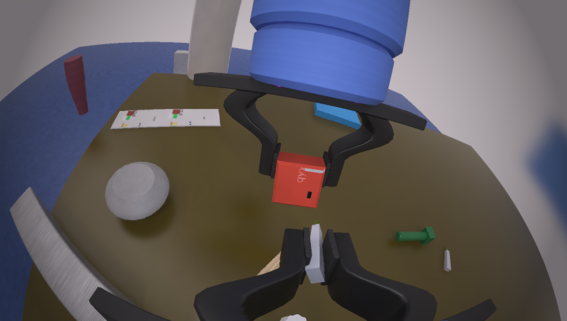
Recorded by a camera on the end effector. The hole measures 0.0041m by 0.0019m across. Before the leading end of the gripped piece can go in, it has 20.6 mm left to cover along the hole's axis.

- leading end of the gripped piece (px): (317, 223)
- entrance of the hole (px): (309, 195)
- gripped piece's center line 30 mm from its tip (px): (315, 273)
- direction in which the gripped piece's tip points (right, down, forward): [0.15, -0.32, 0.94]
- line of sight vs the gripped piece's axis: 36°
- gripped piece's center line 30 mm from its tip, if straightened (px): (322, 275)
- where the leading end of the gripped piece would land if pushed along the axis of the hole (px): (314, 199)
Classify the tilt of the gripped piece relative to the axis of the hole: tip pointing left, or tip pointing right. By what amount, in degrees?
right, 4°
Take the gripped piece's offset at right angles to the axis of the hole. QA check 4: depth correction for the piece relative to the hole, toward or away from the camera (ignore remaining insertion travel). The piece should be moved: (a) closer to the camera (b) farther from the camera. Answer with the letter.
a
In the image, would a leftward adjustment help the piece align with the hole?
Yes
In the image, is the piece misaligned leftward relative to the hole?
No
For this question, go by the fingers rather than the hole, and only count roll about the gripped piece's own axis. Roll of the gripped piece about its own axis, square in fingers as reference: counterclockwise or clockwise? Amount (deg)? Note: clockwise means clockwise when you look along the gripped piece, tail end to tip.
Unclear from this view: somewhere between 0° and 40° counterclockwise. I'd look again from closer, or from another side.
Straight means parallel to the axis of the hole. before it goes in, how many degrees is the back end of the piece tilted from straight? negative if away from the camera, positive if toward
+3°
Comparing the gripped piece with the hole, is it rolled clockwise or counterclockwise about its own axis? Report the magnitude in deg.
Can't tell exactly from this view: probably between 16° counterclockwise and 56° counterclockwise. I'd look again from closer, or from another side.
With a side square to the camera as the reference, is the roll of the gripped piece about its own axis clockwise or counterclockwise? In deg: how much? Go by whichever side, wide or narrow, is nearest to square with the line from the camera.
Unclear from this view: probably between 6° clockwise and 34° counterclockwise. A closer look or another angle would help.
